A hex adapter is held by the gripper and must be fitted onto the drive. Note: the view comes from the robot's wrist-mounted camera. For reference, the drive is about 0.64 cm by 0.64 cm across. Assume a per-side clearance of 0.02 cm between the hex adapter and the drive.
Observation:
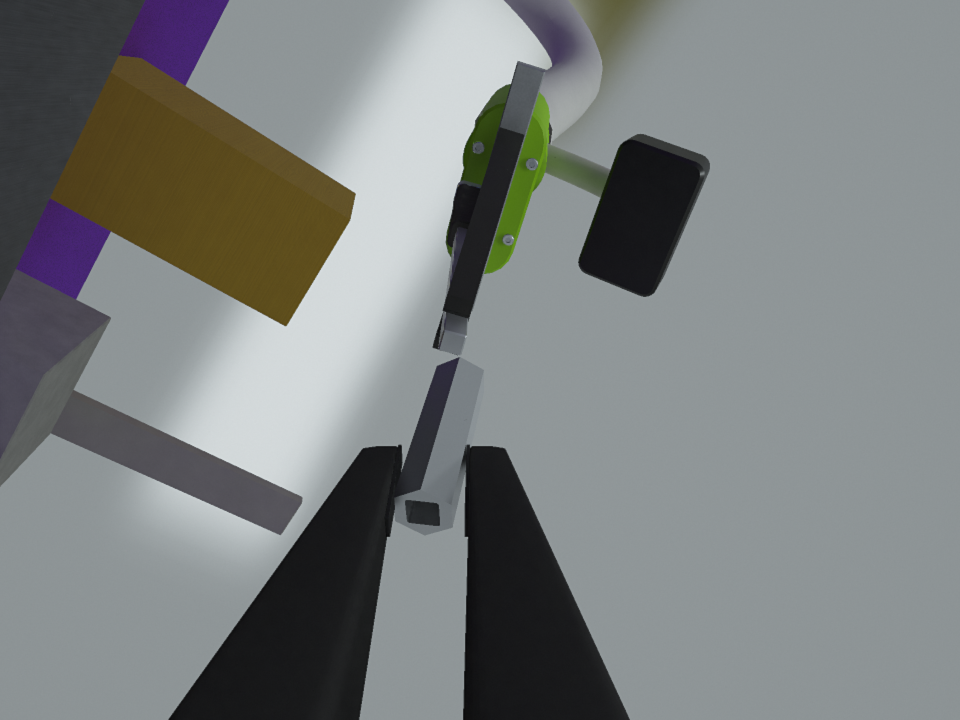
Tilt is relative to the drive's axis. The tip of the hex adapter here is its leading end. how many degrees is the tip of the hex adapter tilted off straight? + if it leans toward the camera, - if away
+6°
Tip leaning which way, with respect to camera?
Toward the camera.
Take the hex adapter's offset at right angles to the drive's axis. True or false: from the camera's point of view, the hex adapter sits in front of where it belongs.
False
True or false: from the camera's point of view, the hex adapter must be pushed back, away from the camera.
False
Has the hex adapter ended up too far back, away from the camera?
Yes
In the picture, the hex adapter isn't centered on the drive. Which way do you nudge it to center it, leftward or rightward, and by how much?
Leftward, 3 mm
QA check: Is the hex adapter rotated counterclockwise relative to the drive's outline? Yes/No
Yes
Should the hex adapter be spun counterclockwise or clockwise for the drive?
Clockwise
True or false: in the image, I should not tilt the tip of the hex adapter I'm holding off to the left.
False
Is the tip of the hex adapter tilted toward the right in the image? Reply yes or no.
yes
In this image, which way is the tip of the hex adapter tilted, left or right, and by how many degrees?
Right, 7 degrees
